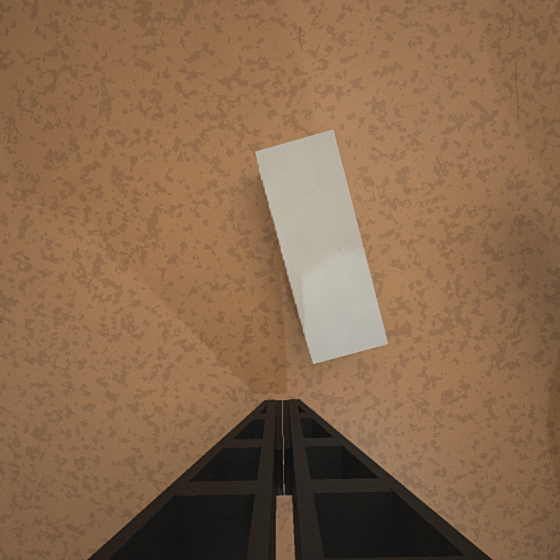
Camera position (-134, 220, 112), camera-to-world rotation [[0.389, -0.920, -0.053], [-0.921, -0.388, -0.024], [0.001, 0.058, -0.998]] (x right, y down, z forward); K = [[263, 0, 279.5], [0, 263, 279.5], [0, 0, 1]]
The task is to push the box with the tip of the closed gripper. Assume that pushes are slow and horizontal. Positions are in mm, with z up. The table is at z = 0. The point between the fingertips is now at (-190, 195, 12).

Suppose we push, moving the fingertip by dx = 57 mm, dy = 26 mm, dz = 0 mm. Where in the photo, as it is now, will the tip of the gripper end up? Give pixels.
(279, 258)

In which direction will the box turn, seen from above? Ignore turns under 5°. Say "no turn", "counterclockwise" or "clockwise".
no turn

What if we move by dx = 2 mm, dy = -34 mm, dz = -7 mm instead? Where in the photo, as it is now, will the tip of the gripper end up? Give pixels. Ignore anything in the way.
(358, 435)

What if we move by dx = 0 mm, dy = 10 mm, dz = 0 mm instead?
(258, 408)
